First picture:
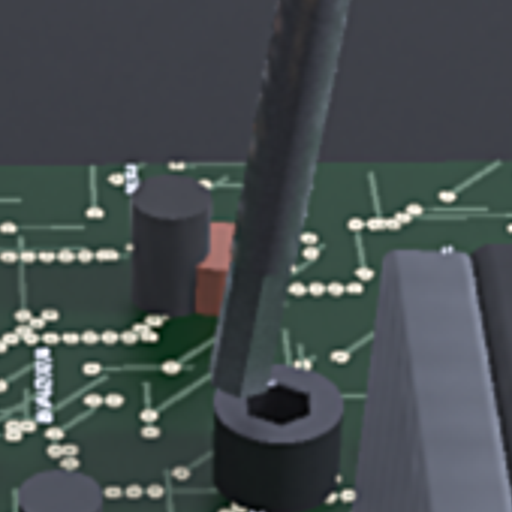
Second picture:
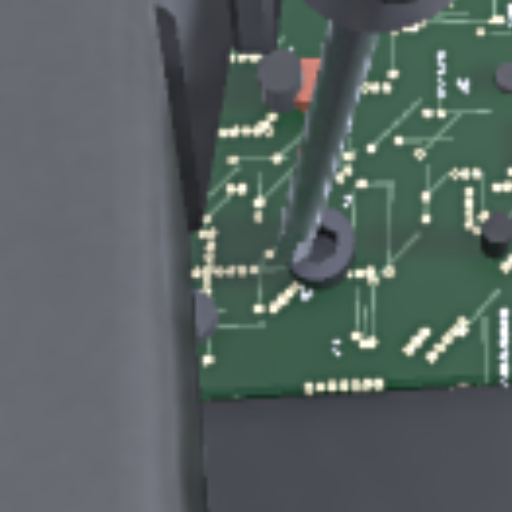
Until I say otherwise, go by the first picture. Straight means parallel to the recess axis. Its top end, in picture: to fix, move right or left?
left
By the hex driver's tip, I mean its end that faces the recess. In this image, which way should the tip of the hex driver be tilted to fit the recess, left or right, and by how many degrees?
Right, 7 degrees
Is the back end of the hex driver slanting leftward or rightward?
It slants rightward.
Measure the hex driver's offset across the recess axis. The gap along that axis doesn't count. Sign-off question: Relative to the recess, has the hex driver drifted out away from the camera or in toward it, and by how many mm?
In toward the camera, 1.1 mm
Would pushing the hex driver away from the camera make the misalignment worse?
No
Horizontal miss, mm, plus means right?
-2.8 mm
